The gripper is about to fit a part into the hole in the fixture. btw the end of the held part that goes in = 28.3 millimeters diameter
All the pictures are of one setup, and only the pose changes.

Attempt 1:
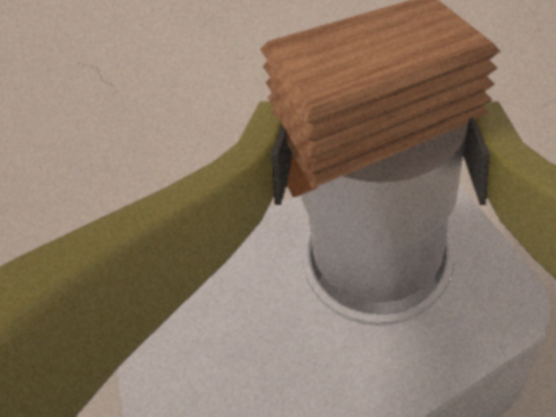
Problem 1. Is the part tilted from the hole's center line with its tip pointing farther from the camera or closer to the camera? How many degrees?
0°

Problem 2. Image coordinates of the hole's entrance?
(378,244)

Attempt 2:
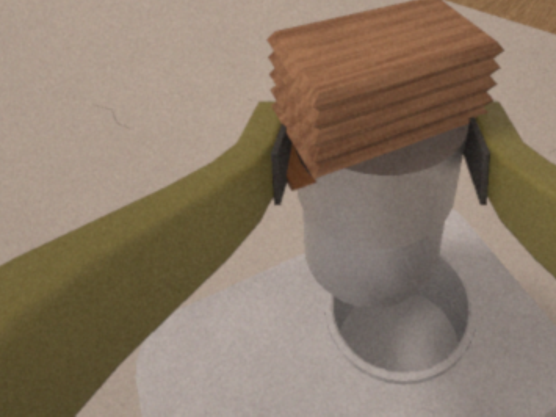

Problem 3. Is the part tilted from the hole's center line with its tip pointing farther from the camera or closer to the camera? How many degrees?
0°

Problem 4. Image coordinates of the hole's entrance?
(400,299)

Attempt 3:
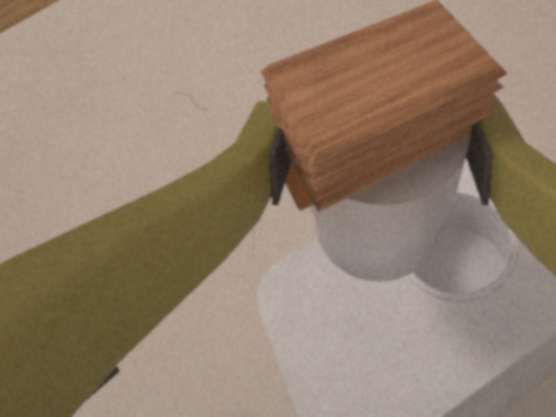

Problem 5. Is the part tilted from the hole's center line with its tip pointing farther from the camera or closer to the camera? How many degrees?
8° farther

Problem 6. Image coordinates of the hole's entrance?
(455,237)

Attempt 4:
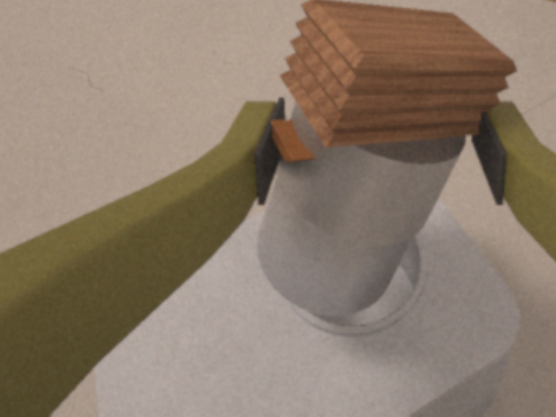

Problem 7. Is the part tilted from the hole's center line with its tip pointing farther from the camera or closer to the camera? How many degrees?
10° closer

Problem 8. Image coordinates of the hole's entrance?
(353,256)

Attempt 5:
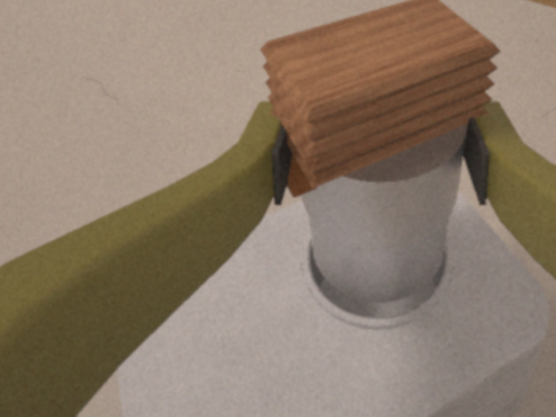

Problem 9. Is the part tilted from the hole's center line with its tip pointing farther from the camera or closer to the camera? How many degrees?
2° farther

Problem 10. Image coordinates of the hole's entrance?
(377,250)

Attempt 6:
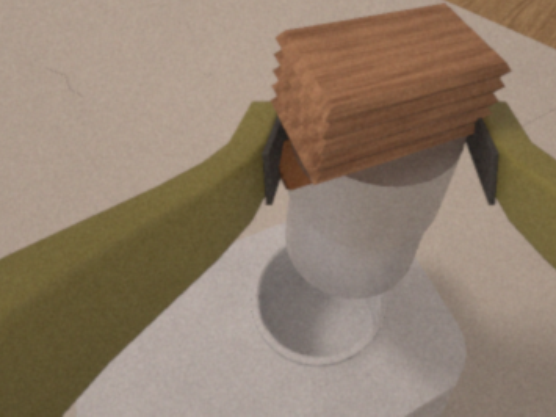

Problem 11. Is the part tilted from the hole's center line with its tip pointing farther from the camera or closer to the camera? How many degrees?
1° closer

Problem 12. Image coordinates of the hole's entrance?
(320,289)

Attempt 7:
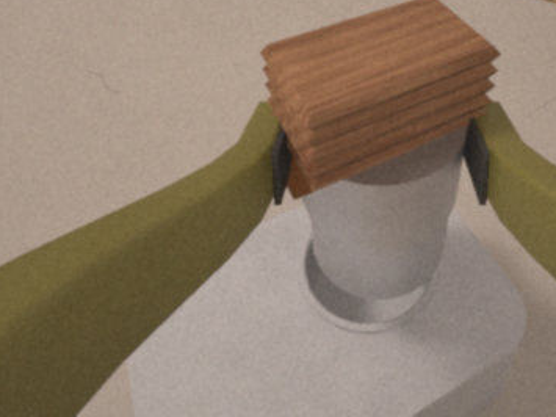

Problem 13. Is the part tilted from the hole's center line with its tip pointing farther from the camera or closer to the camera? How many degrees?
0°

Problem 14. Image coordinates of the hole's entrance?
(368,257)

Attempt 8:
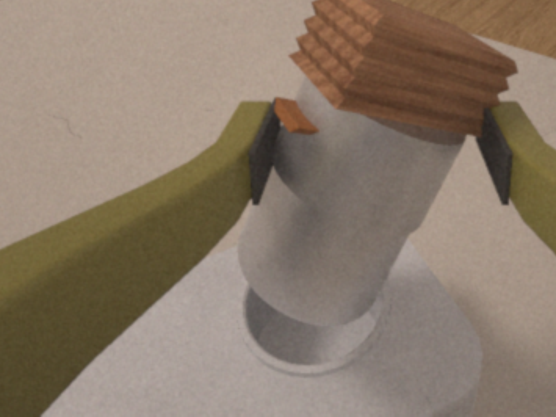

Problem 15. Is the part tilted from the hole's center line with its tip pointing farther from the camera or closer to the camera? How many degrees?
12° closer

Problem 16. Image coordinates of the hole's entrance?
(314,293)
